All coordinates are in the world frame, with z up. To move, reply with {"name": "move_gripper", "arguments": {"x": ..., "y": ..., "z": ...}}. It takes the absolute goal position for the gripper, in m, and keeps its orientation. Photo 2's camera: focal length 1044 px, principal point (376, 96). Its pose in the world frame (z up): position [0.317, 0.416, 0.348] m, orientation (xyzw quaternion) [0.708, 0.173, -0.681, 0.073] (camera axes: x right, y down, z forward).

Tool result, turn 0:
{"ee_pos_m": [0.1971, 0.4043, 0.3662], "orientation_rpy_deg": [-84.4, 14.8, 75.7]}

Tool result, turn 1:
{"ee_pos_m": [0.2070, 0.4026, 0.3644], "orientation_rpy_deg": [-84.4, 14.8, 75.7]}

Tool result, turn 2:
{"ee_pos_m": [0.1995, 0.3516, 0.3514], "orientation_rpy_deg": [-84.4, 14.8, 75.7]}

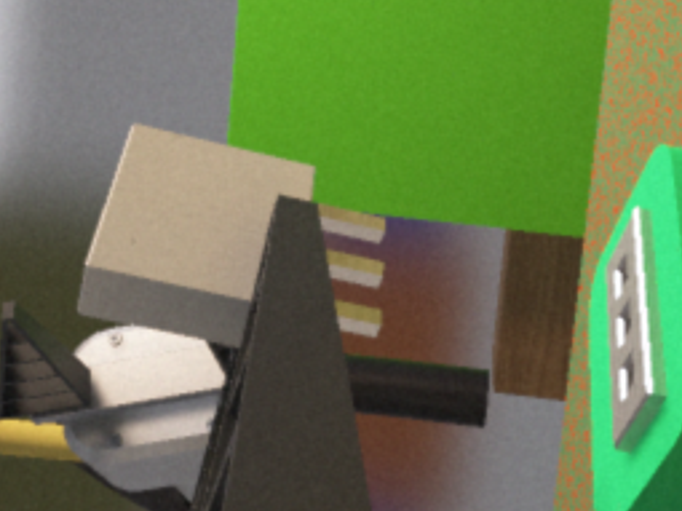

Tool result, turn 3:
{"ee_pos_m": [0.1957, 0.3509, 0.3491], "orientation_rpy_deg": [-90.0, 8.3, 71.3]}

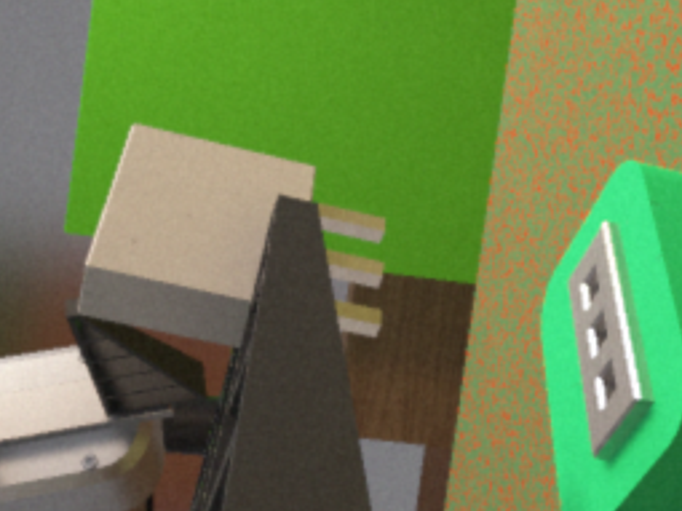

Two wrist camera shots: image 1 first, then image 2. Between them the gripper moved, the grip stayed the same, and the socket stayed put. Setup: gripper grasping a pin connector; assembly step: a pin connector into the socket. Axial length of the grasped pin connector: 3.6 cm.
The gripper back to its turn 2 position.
{"name": "move_gripper", "arguments": {"x": 0.1995, "y": 0.3516, "z": 0.3514}}
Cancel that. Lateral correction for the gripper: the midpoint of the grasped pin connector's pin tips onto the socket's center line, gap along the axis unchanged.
{"name": "move_gripper", "arguments": {"x": 0.1980, "y": 0.3509, "z": 0.3490}}
